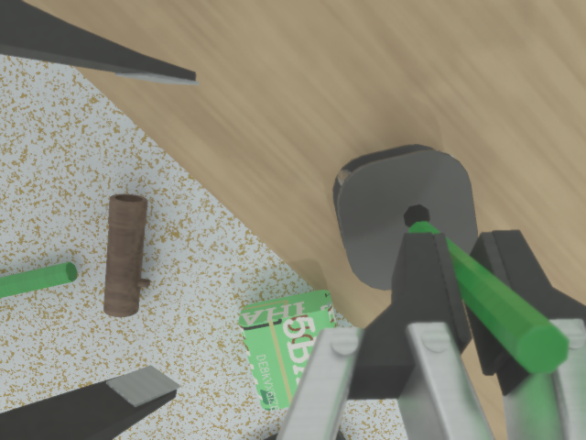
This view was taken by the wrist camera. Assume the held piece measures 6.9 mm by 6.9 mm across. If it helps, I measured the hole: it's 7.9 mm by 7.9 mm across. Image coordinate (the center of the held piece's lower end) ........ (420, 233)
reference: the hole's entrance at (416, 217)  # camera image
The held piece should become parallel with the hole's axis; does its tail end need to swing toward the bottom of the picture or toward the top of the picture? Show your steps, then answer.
Tip at (420, 233)
50 mm back along its center line: (495, 304)
If it were straight, that would be at (497, 319)
The difference has a component of 14.4 px toward the top of the picture
At about 5.47 px/mm, that's 14.4 / 5.47 = 2.6 mm
Its tail end leans asin(2.6 / 50) = 3° that way, so its tip points toward the bottom of the picture
So: Down
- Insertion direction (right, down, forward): [0.01, -0.26, 0.97]
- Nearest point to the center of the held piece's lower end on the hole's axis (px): (433, 234)
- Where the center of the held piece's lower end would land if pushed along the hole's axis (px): (406, 217)
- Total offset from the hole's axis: 3.3 mm
